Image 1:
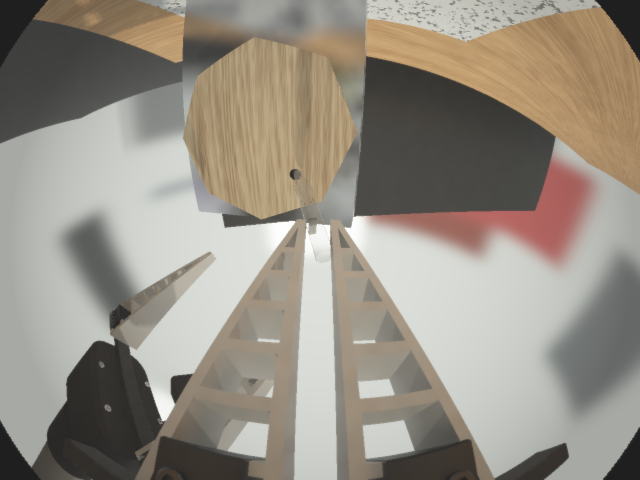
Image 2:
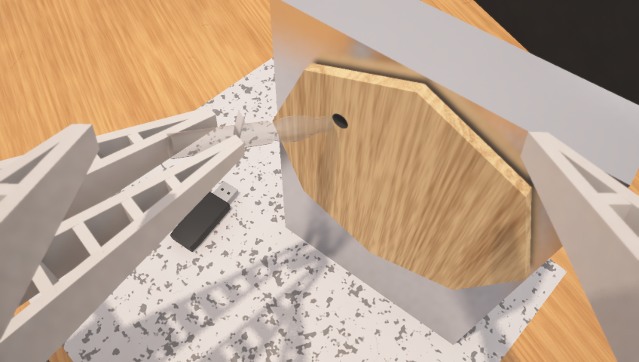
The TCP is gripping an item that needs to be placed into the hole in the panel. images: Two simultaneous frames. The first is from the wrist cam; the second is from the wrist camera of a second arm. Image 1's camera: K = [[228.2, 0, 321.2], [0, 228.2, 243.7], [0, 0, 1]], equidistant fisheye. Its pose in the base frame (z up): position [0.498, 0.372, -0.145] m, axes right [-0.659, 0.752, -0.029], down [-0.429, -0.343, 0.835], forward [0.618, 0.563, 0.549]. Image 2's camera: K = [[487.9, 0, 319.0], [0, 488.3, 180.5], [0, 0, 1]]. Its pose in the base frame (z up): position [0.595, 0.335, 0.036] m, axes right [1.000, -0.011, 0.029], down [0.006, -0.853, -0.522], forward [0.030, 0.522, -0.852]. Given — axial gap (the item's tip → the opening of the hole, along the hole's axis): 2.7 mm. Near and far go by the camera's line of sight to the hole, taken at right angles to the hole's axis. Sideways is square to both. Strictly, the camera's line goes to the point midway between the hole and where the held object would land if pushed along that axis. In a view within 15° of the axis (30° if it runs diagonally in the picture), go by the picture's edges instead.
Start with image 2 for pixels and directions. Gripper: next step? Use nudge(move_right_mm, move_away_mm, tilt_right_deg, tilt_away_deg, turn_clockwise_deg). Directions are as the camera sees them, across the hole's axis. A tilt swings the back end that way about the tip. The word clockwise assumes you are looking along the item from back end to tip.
nudge(2.4, -2.3, 31, 8, 0)
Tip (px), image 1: [298, 174]
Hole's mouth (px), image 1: [295, 174]
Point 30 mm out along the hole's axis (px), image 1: [276, 191]
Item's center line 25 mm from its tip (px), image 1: [307, 201]
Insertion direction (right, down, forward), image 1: [0.20, -0.53, 0.82]
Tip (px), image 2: [329, 123]
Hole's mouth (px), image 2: [340, 121]
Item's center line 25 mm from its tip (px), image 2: [269, 132]
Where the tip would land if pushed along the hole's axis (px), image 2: [333, 119]
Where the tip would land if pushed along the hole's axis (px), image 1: [300, 172]
